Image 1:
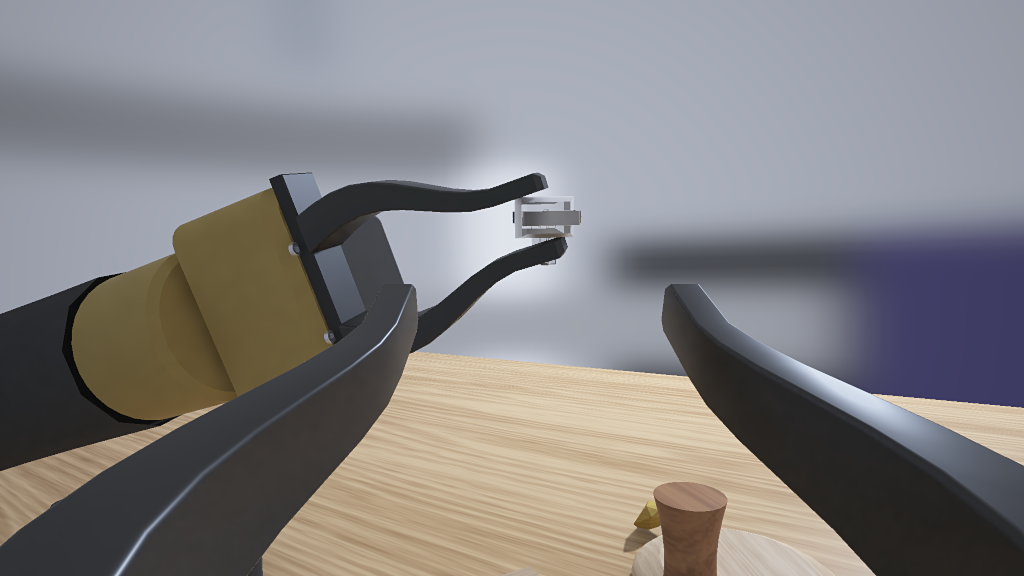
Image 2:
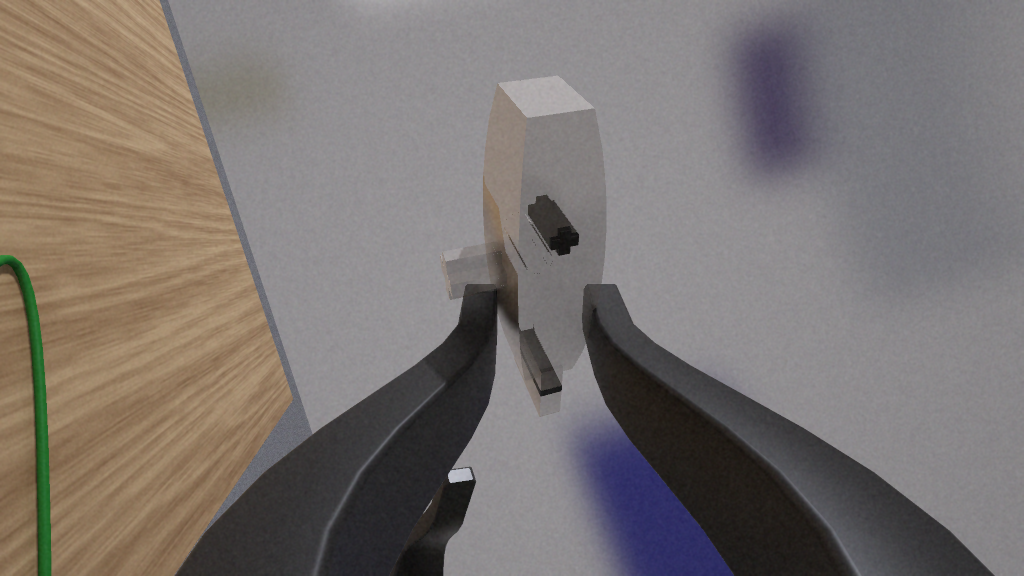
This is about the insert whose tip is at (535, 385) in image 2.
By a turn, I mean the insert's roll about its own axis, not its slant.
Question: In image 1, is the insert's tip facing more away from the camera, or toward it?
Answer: Toward
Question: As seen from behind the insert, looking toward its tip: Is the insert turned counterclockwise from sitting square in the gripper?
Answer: Yes
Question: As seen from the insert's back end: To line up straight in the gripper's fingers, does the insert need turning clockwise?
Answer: Yes
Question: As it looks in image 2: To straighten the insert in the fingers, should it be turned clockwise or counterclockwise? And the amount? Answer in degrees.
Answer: Clockwise, 18°
